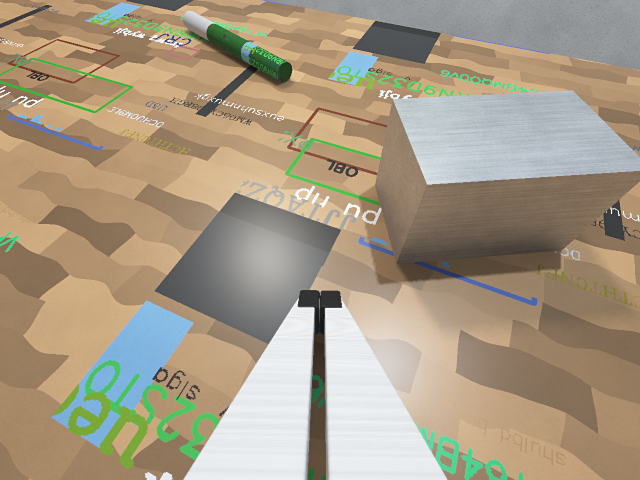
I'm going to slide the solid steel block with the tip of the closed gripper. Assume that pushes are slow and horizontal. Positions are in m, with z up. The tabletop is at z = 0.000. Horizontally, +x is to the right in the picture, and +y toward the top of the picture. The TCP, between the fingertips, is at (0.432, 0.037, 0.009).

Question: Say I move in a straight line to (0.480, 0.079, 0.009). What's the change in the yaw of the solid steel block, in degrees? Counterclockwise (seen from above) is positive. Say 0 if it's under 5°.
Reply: 0
